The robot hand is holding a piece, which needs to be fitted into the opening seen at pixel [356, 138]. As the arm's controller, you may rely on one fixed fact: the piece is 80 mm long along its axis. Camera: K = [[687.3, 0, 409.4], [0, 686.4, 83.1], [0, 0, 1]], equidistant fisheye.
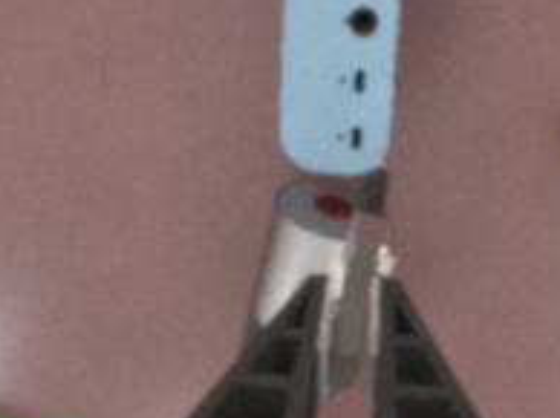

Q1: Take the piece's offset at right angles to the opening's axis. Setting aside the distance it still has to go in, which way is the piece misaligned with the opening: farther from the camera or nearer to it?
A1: Farther

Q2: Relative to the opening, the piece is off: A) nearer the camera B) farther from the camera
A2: B

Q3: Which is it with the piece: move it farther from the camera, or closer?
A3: Move it closer to the camera, 5 mm.

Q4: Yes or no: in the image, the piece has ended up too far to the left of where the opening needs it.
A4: No
